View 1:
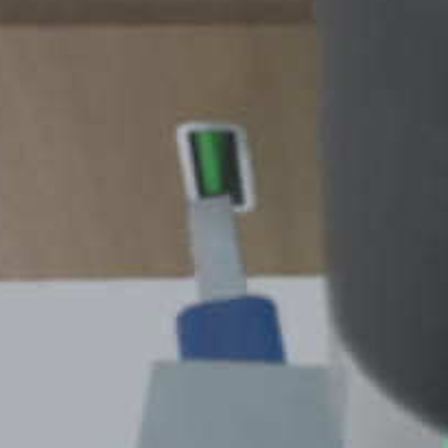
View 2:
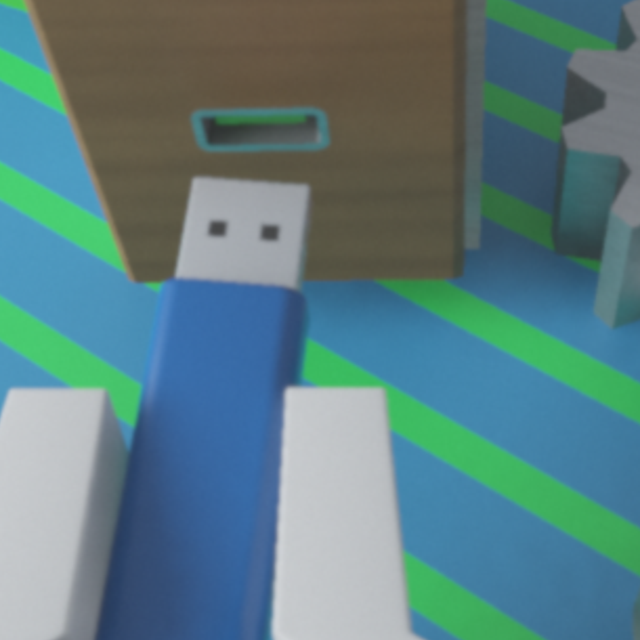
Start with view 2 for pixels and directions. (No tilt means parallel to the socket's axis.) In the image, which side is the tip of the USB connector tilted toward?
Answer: Right

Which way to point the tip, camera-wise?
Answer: Away from the camera.

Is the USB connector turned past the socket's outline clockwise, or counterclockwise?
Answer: clockwise

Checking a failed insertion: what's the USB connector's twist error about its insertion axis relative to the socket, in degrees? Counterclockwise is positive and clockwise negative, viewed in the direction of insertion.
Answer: -2°
